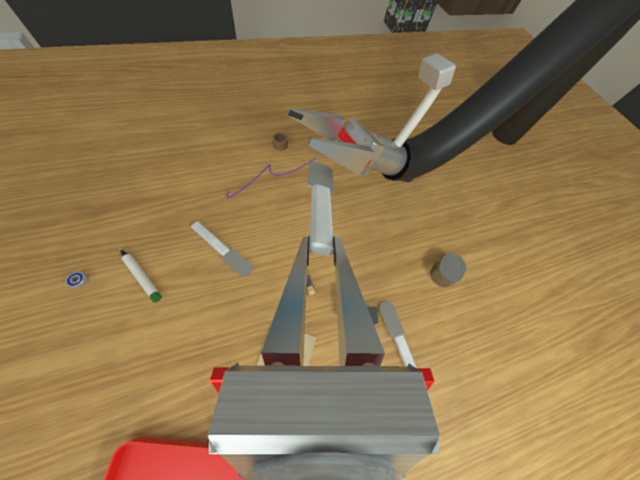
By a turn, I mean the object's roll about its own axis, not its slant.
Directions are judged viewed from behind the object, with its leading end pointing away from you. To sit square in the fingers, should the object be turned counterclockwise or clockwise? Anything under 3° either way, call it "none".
counterclockwise
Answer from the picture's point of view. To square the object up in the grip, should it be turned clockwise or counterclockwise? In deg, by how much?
18° counterclockwise
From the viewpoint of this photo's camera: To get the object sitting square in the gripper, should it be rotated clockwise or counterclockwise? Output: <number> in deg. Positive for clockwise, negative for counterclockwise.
-18
